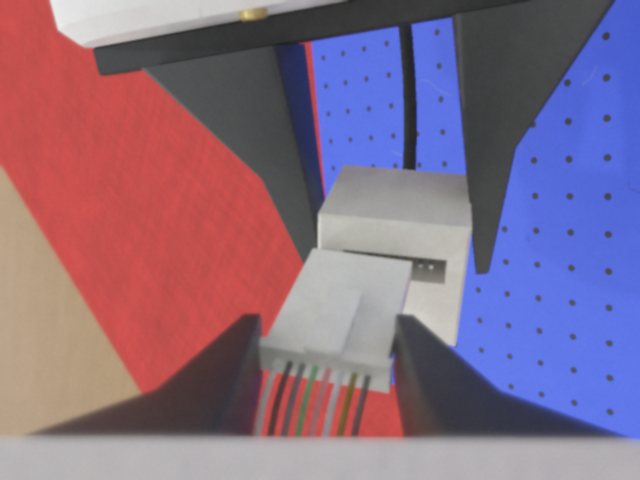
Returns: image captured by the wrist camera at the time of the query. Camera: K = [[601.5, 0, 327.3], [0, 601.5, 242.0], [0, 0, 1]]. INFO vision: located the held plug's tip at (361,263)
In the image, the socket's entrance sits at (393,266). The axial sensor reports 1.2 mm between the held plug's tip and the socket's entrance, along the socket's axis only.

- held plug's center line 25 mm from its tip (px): (329,350)

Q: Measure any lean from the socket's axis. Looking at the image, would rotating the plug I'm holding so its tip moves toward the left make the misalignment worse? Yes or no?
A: No

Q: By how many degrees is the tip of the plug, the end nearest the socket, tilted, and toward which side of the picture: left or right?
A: 2.7° to the right

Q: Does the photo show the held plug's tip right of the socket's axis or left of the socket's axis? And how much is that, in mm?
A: left, 6.0 mm

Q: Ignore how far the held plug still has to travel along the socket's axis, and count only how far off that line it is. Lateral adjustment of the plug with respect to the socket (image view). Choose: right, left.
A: Right
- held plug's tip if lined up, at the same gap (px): (393,269)
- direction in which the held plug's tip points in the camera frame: [0.25, -0.51, 0.82]
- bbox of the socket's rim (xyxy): [342, 249, 447, 284]
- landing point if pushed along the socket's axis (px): (362,261)
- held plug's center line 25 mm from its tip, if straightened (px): (339,339)

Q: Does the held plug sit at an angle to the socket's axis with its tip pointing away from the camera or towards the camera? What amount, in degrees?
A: towards, 5.7°

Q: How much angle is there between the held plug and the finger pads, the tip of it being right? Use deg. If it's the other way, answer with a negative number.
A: 14.2
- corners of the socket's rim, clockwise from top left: (343,249), (447,260), (444,284), (342,273)
